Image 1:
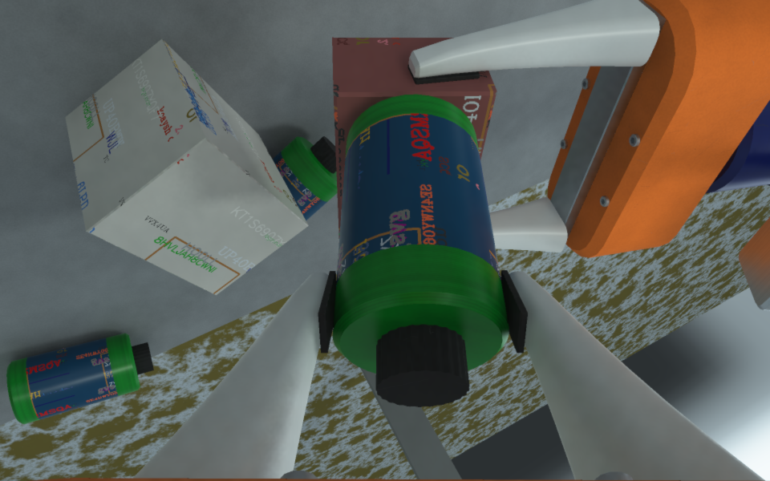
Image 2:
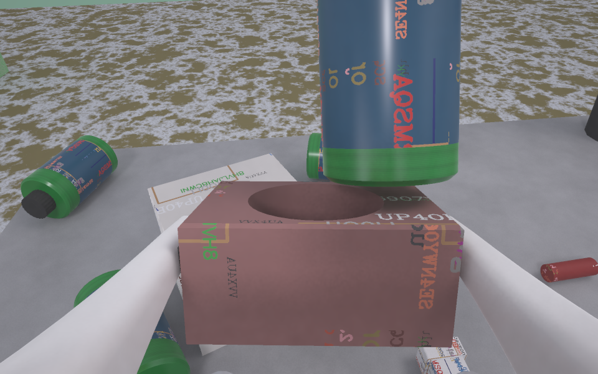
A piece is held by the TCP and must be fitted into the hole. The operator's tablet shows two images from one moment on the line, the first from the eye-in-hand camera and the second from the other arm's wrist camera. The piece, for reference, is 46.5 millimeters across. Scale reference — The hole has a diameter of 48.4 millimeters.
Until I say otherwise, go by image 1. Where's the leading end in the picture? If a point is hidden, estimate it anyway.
(411, 145)
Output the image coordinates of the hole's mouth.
(408, 184)
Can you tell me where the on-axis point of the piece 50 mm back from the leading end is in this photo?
(416, 256)
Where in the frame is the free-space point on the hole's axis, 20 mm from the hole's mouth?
(413, 219)
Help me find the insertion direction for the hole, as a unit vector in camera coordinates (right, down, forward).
[-0.08, -0.75, 0.66]
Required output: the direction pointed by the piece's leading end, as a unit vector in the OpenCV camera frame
[0.00, -0.78, 0.62]
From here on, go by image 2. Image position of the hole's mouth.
(315, 199)
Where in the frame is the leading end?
(388, 176)
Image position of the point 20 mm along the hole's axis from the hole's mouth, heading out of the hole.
(316, 143)
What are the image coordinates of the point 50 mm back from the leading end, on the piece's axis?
(386, 30)
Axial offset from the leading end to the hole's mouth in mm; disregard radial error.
7.9 mm
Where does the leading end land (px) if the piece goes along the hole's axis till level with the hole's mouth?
(387, 198)
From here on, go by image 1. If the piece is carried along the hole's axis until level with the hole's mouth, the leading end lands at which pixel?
(408, 132)
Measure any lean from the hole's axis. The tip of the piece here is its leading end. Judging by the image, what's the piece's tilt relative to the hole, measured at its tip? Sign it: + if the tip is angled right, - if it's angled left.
5°
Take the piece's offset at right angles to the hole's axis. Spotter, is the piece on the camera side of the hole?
Yes
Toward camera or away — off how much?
25.9 mm toward the camera.
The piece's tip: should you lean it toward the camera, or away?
away
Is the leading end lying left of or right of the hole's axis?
Right
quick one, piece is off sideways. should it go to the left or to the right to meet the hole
to the left
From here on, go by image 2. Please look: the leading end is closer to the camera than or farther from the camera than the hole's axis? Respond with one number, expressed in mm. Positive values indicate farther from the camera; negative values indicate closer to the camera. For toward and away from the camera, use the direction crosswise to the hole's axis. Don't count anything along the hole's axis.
+5.0
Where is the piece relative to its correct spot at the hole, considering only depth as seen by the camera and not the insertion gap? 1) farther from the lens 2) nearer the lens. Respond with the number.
1
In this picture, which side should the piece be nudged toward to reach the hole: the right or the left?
It should be nudged toward the left.
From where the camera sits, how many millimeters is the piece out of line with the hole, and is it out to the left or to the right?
25.6 mm, to the right
